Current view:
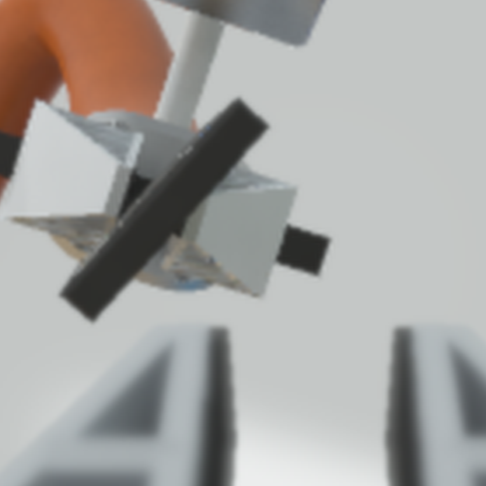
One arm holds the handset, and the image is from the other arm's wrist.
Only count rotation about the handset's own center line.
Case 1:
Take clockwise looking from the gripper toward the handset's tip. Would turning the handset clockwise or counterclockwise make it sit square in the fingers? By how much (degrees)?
Clockwise, 24°

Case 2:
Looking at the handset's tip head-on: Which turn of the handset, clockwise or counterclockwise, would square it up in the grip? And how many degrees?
Counterclockwise, 24°

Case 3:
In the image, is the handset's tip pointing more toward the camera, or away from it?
Toward

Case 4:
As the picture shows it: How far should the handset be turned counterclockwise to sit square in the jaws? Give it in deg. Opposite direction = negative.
24
